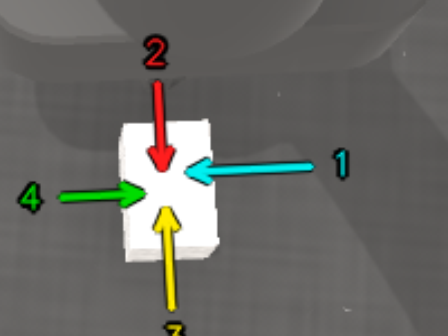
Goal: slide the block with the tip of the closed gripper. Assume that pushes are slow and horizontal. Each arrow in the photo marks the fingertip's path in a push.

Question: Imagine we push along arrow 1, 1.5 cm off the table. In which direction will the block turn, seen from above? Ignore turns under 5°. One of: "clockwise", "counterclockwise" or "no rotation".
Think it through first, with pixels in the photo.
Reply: The push goes from [310, 166] to [190, 172].
In the photo, it goes mostly left.
The center of mass is at [166, 192].
The push's line passes above the center of mass.
Pushing left, above the center of mass, turns it counterclockwise.
Answer: counterclockwise
